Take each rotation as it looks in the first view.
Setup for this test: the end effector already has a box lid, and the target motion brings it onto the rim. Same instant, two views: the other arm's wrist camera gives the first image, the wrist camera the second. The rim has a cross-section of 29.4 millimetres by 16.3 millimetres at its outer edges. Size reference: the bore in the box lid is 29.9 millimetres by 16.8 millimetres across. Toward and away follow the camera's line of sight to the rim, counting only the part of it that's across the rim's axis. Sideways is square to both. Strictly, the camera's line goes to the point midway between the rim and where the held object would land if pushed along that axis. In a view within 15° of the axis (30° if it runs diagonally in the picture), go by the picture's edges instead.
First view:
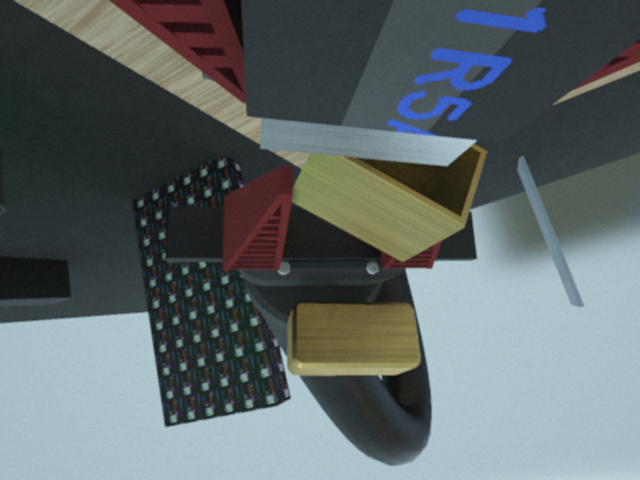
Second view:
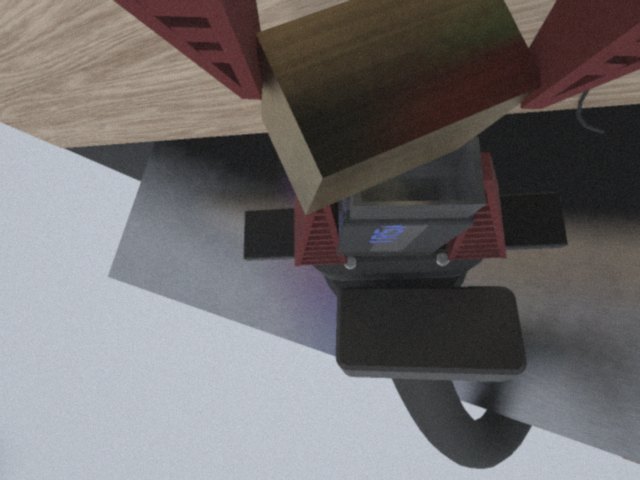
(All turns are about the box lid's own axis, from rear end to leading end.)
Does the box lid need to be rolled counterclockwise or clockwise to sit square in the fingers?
counterclockwise

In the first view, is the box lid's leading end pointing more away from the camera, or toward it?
toward

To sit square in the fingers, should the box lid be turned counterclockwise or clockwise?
counterclockwise
